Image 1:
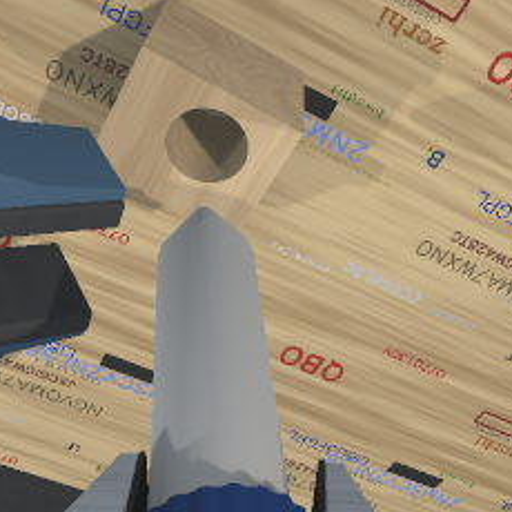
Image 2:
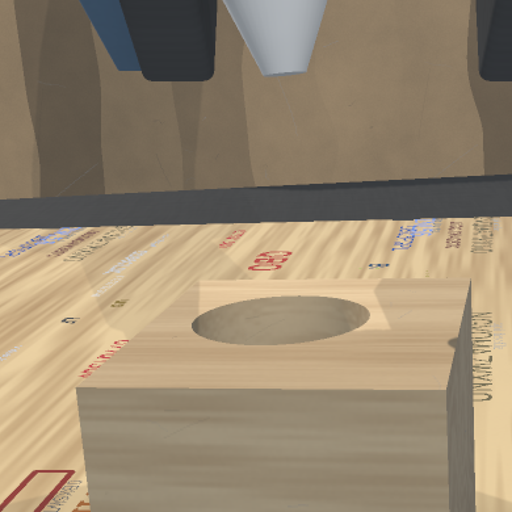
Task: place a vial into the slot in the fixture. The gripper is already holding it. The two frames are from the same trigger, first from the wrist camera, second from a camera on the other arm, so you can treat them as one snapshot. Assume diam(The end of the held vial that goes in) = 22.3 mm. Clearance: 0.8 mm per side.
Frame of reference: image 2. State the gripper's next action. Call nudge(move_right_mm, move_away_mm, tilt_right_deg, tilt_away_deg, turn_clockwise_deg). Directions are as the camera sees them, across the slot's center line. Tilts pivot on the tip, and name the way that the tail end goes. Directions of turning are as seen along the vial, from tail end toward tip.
nudge(-2.6, -3.5, 2, -8, 0)
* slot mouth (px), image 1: (207, 146)
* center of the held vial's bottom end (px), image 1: (203, 216)
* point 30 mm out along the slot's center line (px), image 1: (193, 200)
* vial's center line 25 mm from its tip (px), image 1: (207, 274)
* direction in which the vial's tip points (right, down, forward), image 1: [-0.15, -0.56, 0.81]
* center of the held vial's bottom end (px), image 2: (284, 74)
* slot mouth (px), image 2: (281, 318)
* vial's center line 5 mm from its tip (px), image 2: (280, 34)
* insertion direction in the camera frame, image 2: [0.05, 0.96, 0.27]
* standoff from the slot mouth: 31.9 mm
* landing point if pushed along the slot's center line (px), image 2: (299, 310)
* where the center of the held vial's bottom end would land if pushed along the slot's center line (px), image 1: (216, 157)
